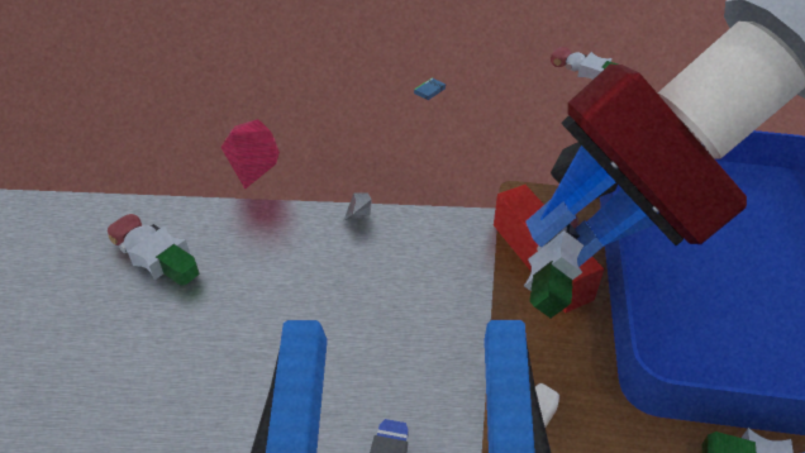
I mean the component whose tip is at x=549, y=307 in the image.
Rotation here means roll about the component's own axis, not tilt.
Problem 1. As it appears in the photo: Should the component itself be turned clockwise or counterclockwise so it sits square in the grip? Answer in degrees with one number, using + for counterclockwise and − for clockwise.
-7.7

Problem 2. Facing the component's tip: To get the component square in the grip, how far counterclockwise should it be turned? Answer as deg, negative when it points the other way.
-7.7
